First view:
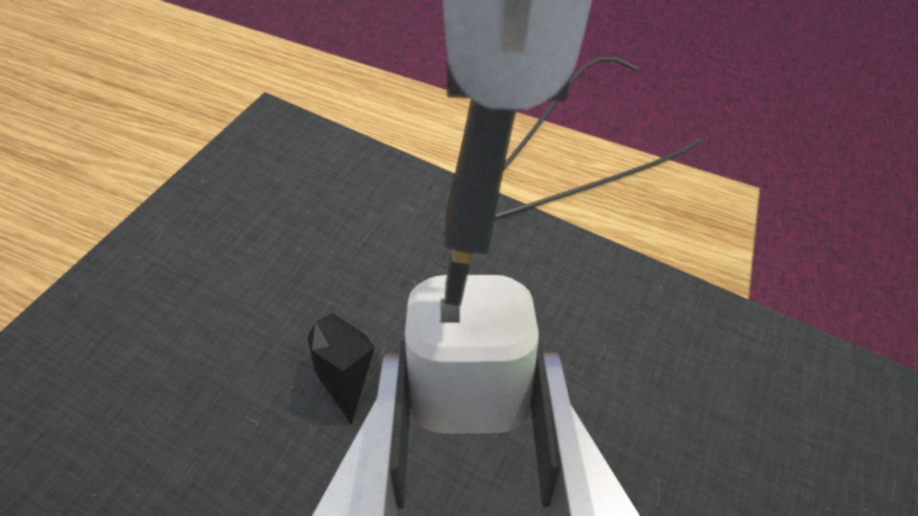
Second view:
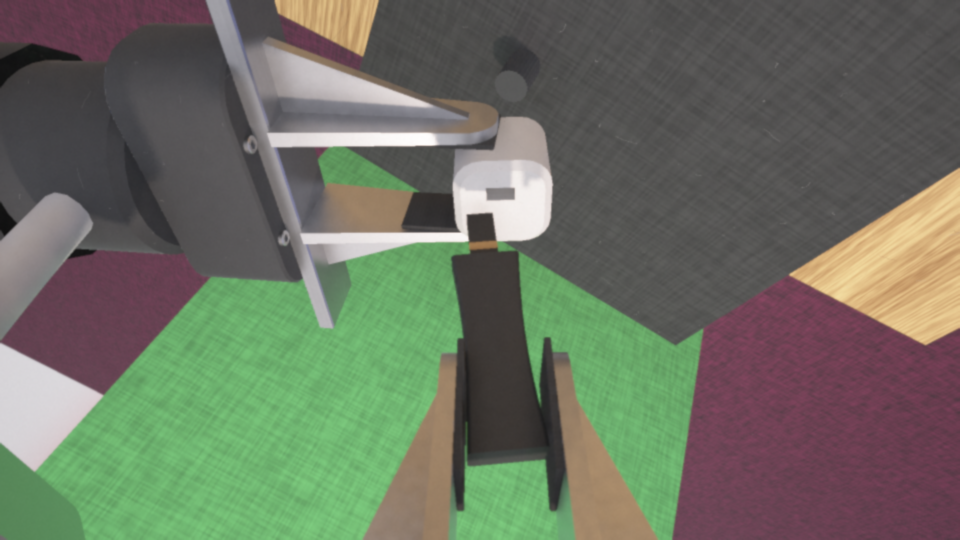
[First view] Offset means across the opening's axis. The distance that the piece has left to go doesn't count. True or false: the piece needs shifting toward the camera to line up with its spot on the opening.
False
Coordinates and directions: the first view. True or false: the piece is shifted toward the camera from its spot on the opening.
True
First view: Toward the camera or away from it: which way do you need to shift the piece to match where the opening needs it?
Away
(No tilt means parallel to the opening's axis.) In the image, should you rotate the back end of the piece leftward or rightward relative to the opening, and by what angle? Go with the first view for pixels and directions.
Leftward, 10°
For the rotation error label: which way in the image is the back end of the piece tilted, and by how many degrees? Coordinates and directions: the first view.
Right, 10°
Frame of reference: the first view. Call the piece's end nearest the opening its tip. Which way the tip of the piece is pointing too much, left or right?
It points too much to the left.
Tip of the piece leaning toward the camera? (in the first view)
Yes
